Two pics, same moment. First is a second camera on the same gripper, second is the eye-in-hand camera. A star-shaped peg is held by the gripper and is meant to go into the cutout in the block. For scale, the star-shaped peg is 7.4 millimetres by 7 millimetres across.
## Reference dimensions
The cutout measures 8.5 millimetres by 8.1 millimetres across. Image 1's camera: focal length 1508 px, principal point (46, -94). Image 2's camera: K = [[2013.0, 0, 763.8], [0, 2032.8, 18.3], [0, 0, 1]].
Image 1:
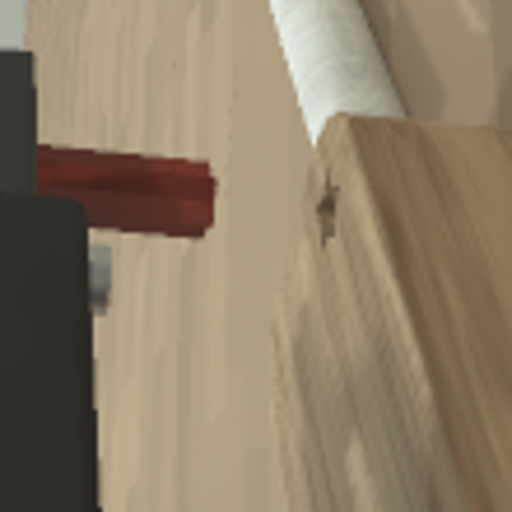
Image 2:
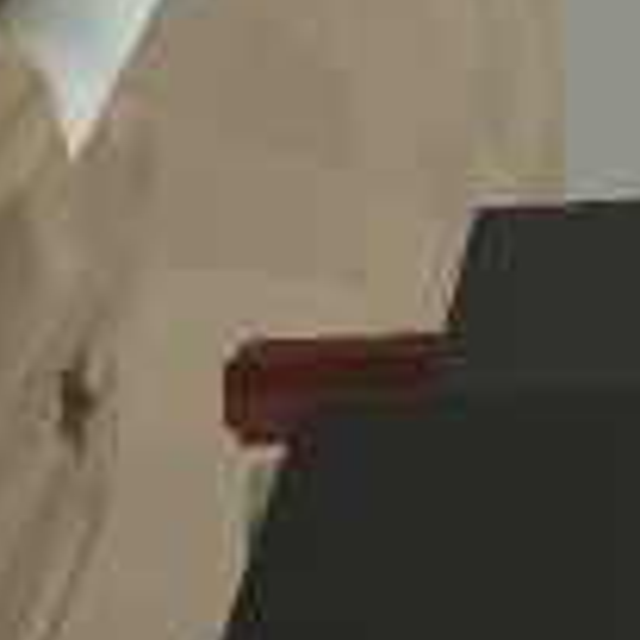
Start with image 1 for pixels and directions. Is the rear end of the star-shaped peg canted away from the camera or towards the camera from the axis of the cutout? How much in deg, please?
0 degrees
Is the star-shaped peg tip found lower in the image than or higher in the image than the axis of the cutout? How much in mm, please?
0 mm
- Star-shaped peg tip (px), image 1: (211, 201)
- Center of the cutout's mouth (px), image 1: (327, 212)
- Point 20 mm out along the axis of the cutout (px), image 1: (119, 192)
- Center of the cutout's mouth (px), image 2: (75, 402)
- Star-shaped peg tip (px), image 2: (232, 394)
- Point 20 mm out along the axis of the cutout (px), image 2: (356, 388)
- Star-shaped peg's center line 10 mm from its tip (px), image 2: (373, 388)
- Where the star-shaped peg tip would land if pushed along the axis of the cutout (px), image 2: (74, 402)
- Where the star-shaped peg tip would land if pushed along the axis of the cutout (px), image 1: (327, 212)
